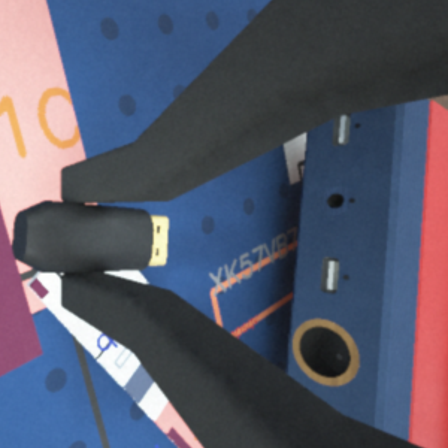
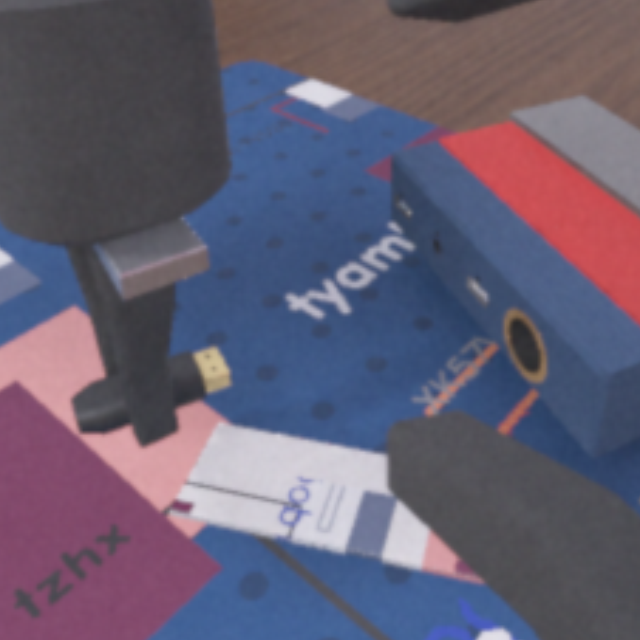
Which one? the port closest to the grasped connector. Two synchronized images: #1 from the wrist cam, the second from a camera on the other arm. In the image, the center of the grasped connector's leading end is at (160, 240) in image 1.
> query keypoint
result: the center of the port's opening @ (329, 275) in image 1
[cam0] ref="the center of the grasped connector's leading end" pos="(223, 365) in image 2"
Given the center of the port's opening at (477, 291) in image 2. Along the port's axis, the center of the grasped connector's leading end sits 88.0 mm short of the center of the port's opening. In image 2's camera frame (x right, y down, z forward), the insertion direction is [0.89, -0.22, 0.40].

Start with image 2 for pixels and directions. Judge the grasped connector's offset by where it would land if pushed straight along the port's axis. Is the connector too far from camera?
Yes
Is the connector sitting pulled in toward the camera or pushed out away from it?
Pushed out away from the camera, 3 mm.
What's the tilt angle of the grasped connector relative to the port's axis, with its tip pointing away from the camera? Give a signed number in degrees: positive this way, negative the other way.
5.7
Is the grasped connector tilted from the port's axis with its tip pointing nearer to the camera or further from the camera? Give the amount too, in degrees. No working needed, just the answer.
5.7° further
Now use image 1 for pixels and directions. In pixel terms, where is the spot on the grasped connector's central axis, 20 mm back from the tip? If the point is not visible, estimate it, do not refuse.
(102, 238)
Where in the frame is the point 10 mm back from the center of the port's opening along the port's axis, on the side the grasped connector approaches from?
(315, 273)
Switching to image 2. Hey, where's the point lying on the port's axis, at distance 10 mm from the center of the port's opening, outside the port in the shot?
(452, 300)
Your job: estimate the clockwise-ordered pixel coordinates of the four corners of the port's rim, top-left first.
(467, 273), (488, 297), (487, 310), (466, 286)
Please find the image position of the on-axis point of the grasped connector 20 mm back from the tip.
(156, 387)
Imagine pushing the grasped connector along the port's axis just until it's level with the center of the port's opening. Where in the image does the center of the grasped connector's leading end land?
(470, 284)
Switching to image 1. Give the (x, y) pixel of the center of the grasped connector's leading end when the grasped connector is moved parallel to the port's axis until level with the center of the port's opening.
(330, 264)
